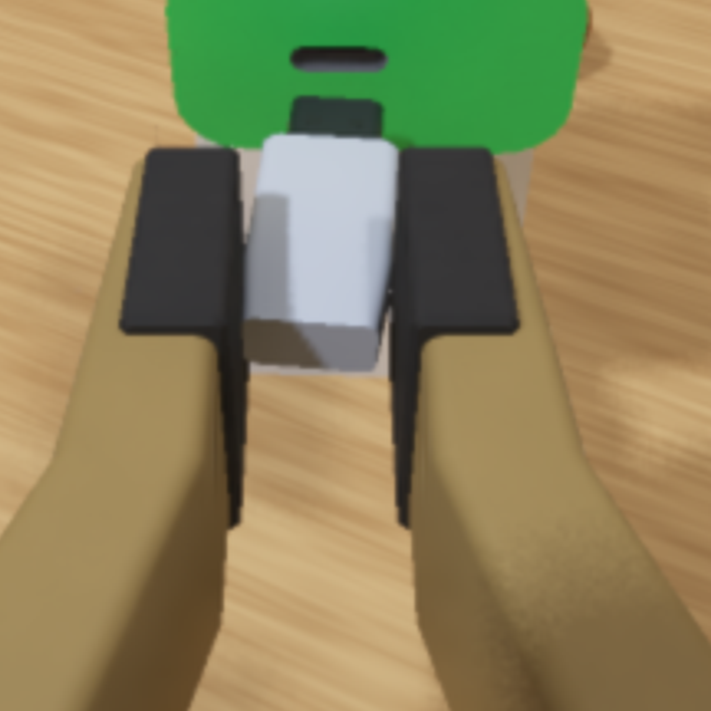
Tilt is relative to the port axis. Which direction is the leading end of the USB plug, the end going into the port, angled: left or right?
right
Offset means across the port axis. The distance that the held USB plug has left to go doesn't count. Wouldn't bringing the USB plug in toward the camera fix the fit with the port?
Yes
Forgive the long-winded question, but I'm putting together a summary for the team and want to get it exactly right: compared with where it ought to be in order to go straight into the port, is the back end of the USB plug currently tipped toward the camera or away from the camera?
Away
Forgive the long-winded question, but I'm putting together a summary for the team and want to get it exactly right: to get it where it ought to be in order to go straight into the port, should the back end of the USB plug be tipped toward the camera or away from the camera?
Toward
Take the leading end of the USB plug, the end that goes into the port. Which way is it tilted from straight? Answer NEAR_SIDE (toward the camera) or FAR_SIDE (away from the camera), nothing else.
NEAR_SIDE
